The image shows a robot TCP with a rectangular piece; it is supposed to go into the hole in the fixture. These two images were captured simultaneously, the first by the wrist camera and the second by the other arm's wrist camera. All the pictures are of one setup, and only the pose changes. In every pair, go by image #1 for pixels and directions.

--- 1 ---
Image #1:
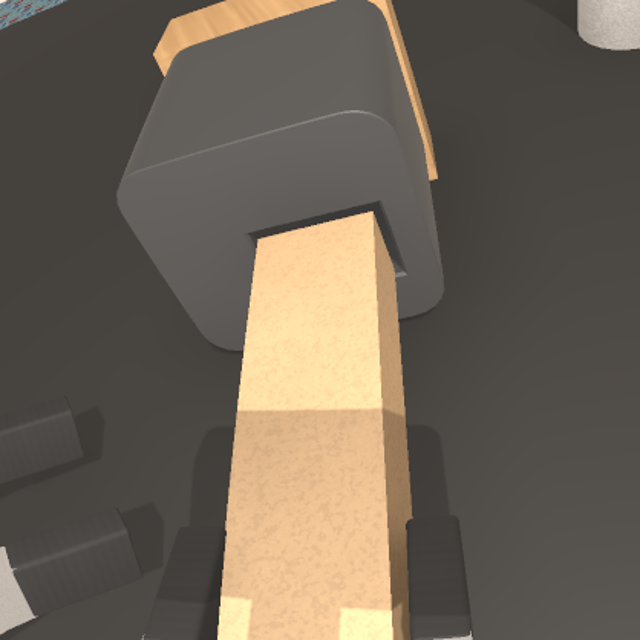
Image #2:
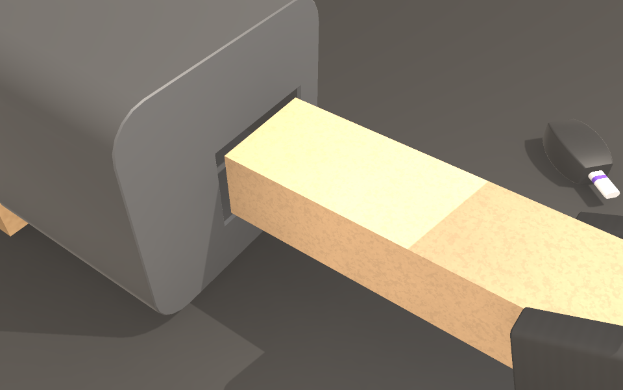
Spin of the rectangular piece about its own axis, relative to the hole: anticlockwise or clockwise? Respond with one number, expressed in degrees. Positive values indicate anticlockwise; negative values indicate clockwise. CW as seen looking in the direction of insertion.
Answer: 0

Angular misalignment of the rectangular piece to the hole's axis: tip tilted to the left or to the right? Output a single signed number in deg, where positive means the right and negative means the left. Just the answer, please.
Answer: 0

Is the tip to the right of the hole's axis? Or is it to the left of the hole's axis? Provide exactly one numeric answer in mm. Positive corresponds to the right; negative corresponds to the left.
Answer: -0.1

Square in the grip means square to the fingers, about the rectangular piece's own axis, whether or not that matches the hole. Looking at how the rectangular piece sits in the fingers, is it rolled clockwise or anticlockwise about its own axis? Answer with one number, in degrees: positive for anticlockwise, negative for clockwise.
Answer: 11
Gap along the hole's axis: 0.2 mm

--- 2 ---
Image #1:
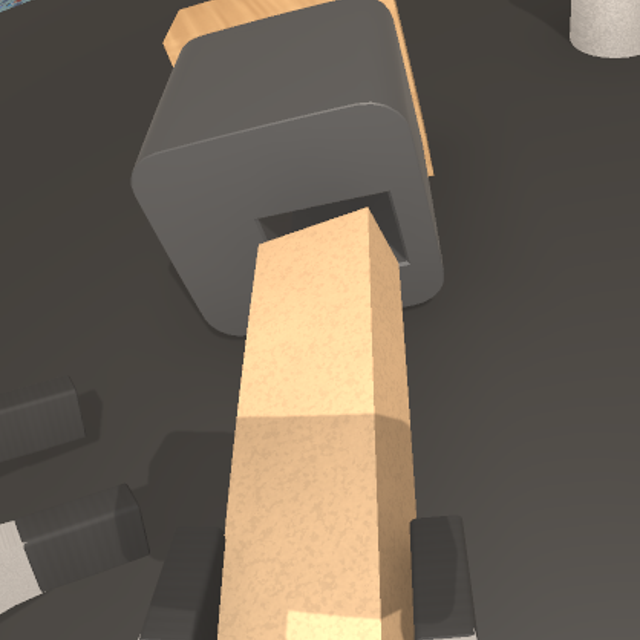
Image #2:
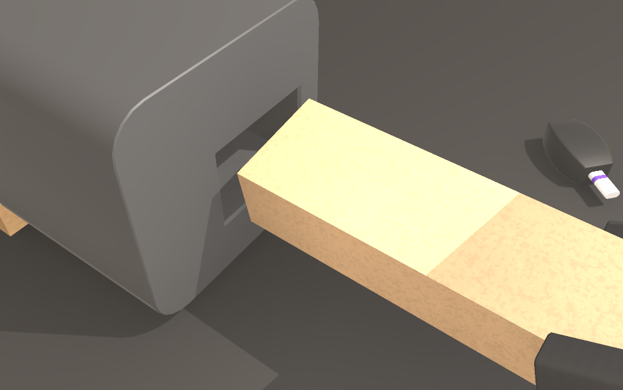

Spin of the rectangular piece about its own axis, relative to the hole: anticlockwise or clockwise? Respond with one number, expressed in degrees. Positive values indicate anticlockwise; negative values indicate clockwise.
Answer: 10

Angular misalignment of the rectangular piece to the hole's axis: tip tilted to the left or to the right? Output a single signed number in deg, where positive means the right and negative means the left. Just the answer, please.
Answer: 1

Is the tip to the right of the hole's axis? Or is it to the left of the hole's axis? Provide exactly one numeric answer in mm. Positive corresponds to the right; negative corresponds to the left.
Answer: -1.4

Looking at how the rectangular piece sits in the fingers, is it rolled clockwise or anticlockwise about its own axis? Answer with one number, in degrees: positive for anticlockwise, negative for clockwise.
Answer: 17
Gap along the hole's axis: 6.9 mm

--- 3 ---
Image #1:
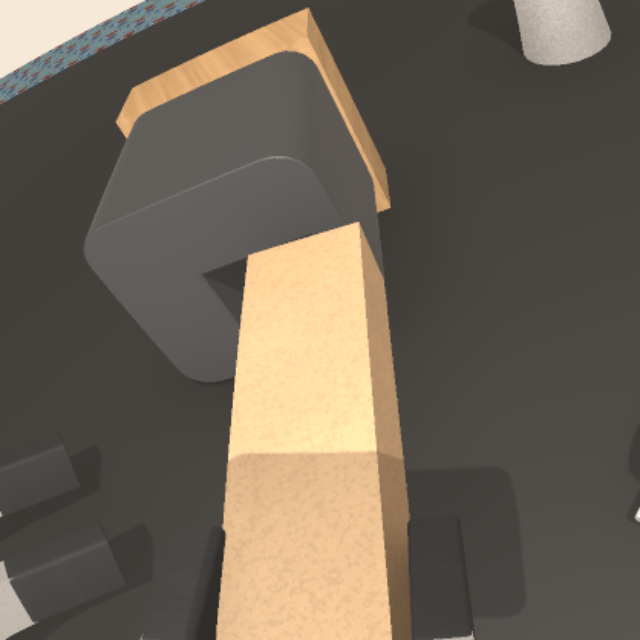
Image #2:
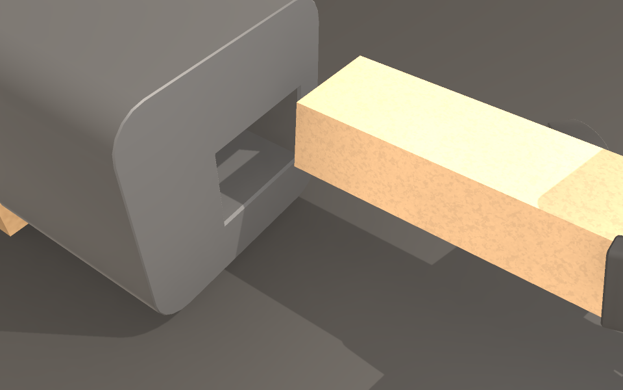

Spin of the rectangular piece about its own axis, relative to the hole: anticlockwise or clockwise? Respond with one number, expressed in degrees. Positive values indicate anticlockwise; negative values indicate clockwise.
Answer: -4

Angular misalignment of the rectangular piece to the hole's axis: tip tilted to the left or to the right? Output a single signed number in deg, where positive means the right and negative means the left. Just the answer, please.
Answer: 0

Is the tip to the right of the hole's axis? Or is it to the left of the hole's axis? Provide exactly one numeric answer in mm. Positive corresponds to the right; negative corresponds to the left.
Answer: 12.0

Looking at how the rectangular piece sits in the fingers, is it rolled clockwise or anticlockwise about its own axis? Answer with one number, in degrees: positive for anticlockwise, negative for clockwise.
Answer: 13
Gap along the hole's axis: 10.1 mm

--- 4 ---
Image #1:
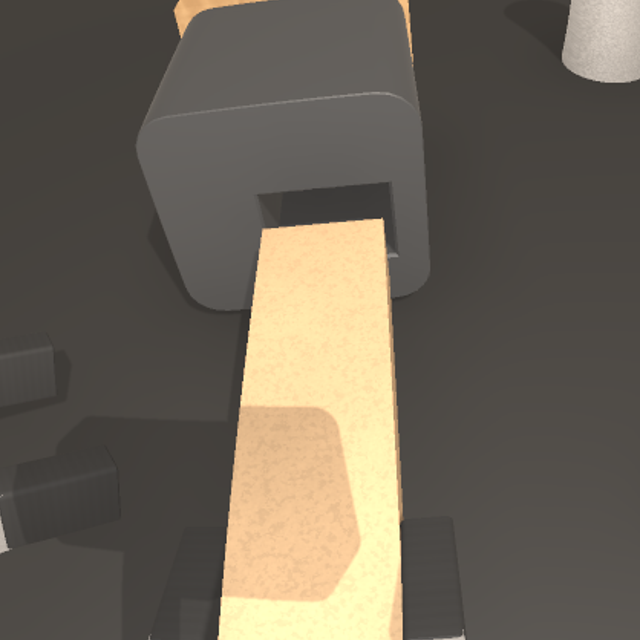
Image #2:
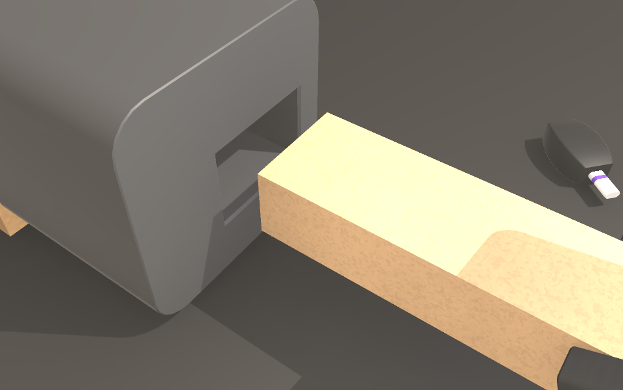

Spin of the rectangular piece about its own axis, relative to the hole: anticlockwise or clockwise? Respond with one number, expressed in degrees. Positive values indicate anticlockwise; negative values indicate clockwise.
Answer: 0

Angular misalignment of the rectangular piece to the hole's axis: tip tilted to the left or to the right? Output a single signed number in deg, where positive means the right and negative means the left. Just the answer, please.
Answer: 0

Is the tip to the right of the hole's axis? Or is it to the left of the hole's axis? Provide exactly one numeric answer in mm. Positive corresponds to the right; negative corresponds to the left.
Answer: 0.0

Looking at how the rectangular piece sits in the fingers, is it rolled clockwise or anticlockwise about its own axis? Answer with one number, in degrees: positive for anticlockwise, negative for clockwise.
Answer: 0
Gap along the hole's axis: 11.5 mm
